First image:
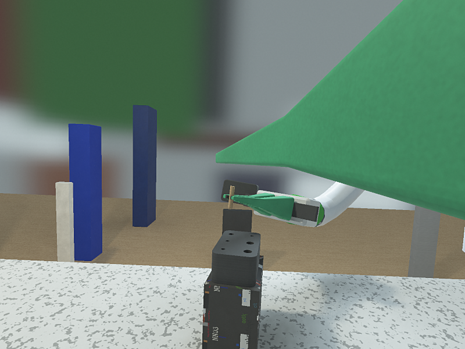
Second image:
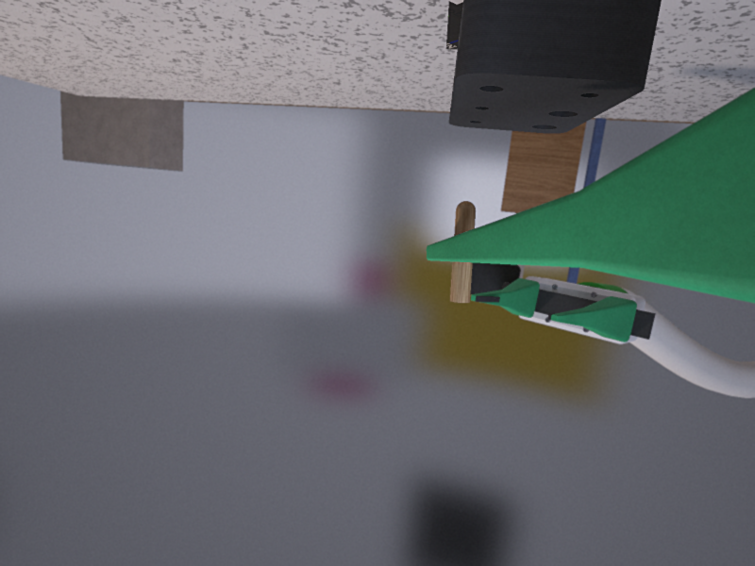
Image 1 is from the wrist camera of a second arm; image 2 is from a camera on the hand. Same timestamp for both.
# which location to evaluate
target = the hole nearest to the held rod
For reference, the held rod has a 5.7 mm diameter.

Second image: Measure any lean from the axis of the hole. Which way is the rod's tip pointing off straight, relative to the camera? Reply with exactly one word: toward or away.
away

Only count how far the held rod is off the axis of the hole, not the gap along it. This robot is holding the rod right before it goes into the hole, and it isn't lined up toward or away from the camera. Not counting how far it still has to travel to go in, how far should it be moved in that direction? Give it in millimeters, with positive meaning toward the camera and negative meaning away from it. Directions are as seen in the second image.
-1.9 mm

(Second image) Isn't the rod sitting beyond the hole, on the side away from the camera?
No

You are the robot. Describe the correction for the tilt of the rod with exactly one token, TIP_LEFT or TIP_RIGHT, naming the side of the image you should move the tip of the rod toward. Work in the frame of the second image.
TIP_RIGHT

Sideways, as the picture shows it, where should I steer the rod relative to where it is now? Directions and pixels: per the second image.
Further right

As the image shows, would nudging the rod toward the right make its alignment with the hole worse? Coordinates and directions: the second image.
No
